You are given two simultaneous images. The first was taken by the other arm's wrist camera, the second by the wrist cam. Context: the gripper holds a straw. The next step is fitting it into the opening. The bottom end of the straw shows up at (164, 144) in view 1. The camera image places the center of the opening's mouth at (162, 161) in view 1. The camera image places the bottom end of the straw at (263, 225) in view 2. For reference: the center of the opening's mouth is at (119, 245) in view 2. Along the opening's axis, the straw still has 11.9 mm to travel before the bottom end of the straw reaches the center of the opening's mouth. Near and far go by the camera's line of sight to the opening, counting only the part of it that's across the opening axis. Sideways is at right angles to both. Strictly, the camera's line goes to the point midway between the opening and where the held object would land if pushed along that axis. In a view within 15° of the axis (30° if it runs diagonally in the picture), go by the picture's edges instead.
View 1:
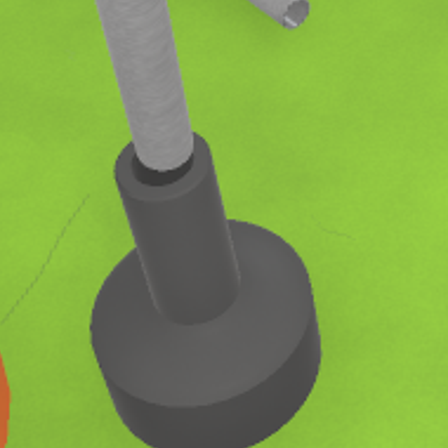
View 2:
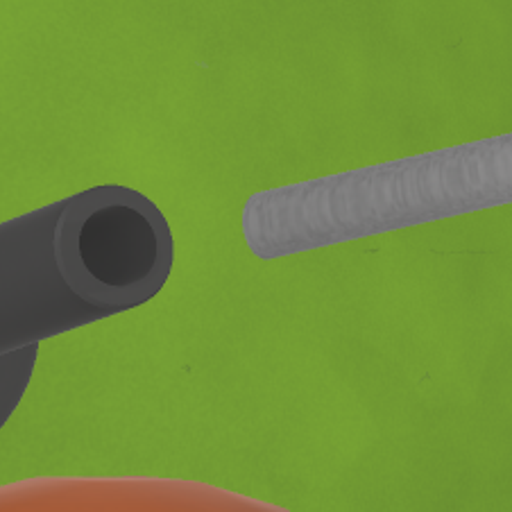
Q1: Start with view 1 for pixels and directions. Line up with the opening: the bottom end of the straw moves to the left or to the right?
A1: Left
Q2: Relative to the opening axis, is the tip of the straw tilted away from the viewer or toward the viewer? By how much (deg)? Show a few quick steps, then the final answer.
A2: If it were straight, the straw would be seen about 43° from end-on
It's seen about 29° from end-on
Its tail end leans 43 - 29 = 14° toward the viewer, so its tip points away from the viewer
=> 14 degrees away
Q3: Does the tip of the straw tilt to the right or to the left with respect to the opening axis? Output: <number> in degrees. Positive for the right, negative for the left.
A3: -1
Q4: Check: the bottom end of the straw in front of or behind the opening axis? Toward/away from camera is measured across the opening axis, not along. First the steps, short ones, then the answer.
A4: View 1: tip at (164, 144), opening at (162, 161)
View 2: tip at (263, 225), opening at (119, 245)
Let g be the gap along the axis, d the offset away from view 1's camera, and s the offset to the right in view 1
s ≈ 0.9 mm
In view 1 it looks 2.1 mm out along the axis: 0.67 g + 0.74 d = 2.1
In view 2 it looks 13.2 mm out along the axis: 0.65 g - 0.63 d + 0.42 s = 13.2
Solving: g = 12.0 mm, d = -8.0 mm
=> In front
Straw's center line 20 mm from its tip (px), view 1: (147, 68)
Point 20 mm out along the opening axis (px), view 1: (136, 65)
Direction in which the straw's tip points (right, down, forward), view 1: [-0.08, 0.58, 0.81]
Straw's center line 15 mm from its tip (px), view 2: (390, 196)
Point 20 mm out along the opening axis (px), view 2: (259, 192)
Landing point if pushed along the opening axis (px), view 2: (184, 254)
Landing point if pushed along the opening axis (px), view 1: (179, 200)
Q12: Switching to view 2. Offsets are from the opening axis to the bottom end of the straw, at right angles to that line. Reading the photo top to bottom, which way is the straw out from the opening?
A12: Toward the bottom
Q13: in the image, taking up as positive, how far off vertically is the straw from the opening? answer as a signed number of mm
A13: -3.6 mm
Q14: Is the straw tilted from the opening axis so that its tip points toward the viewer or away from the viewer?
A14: Toward
